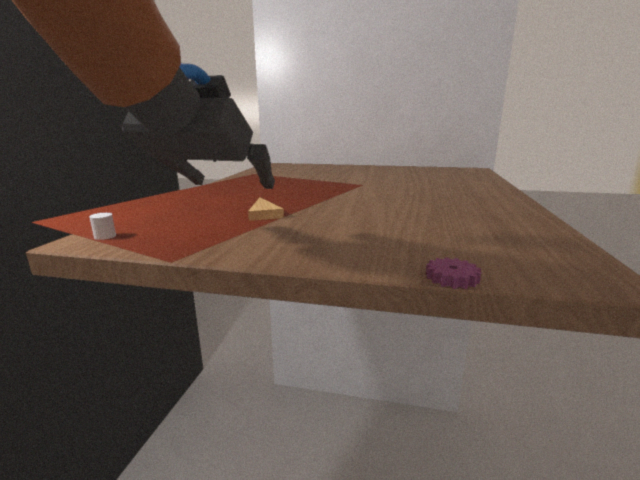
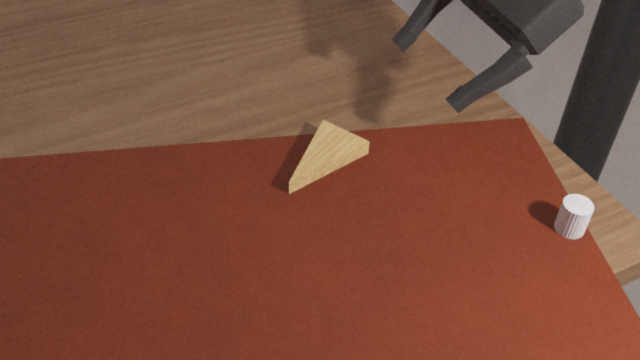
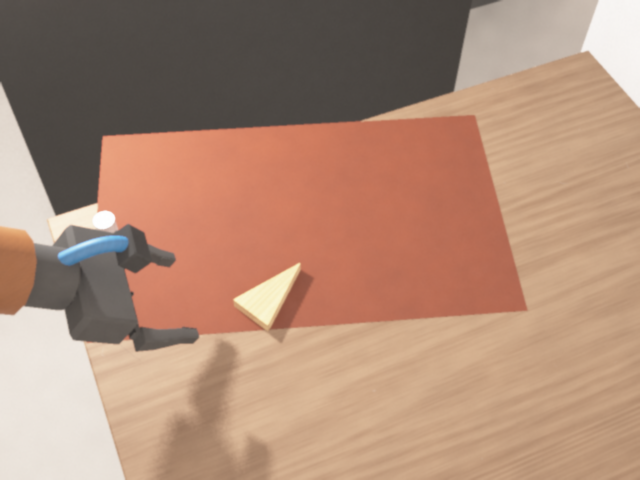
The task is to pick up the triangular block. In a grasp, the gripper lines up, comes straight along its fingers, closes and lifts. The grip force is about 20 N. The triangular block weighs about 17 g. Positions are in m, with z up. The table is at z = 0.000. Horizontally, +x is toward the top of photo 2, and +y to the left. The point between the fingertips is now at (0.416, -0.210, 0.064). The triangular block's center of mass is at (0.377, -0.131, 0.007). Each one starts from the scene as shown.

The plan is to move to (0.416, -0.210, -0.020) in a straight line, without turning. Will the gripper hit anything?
Yes.

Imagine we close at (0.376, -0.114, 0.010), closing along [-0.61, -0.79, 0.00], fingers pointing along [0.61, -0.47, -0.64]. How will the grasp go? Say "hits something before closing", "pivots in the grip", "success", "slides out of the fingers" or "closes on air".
success

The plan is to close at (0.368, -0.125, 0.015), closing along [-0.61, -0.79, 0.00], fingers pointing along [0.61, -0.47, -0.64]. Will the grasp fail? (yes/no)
no

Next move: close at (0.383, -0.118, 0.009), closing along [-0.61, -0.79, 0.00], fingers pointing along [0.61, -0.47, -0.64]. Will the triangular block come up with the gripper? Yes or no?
Yes

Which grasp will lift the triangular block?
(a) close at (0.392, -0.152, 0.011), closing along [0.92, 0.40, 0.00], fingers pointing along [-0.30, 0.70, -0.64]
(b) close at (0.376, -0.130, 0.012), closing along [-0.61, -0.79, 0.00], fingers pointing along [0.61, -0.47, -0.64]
(b)
